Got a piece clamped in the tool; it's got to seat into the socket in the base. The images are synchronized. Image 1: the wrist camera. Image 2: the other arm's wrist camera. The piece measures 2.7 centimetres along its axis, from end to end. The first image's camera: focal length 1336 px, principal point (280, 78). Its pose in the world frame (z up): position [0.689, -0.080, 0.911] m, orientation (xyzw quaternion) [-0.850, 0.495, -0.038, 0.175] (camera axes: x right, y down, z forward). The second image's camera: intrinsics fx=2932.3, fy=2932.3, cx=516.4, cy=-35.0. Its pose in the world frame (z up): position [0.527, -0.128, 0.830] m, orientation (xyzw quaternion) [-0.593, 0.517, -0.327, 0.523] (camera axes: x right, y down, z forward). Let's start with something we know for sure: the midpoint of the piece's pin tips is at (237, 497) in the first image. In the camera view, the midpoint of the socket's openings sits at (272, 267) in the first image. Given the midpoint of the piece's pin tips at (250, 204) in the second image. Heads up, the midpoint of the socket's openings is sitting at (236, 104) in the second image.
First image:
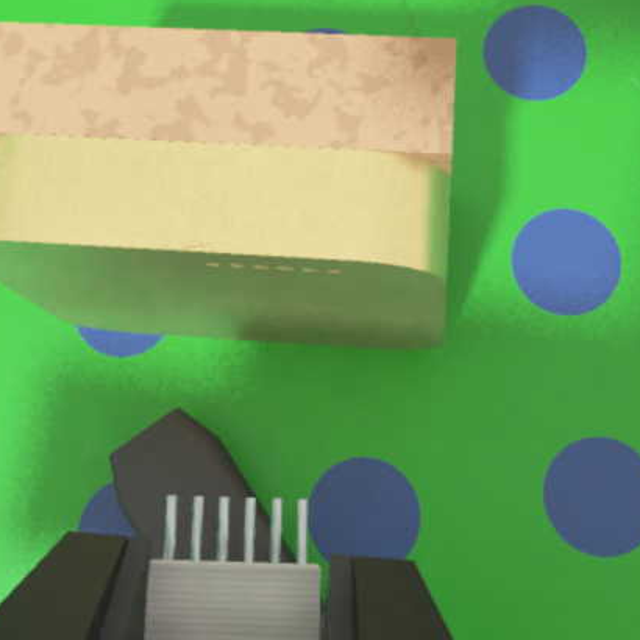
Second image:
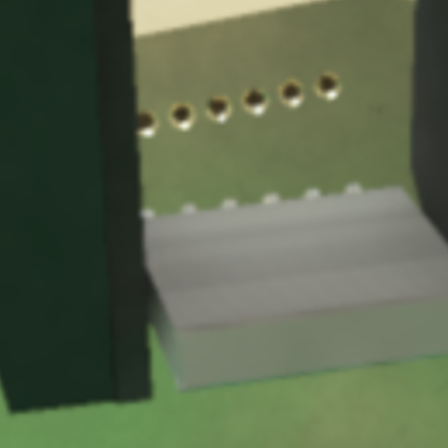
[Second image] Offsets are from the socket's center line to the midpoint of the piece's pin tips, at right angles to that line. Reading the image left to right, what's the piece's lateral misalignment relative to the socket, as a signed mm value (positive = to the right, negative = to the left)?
-1 mm

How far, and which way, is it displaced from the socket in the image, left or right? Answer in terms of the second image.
1 mm left

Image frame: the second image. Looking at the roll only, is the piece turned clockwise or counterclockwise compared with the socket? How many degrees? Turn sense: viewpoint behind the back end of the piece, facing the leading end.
clockwise, 6 degrees

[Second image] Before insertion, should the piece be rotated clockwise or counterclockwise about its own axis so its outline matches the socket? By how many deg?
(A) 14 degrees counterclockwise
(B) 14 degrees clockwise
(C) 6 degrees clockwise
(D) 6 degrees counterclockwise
D

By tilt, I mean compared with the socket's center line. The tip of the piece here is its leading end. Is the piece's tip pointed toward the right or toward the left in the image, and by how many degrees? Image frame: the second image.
Toward the left, 3°

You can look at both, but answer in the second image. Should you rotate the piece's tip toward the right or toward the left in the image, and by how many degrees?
Toward the right, 3°
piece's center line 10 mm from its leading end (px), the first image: (233, 608)
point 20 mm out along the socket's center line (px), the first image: (255, 469)
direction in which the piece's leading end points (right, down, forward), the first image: [0.03, -0.94, 0.35]
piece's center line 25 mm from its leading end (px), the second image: (325, 328)
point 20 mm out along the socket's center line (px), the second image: (269, 185)
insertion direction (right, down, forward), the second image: [-0.19, -0.21, 0.96]
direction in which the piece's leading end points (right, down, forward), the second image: [-0.24, -0.18, 0.95]
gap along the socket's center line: 23 mm
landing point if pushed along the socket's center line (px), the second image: (215, 109)
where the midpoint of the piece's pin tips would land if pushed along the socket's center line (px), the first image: (257, 267)

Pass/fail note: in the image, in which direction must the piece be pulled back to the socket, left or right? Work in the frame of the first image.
Right

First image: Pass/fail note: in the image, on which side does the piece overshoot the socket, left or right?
Left
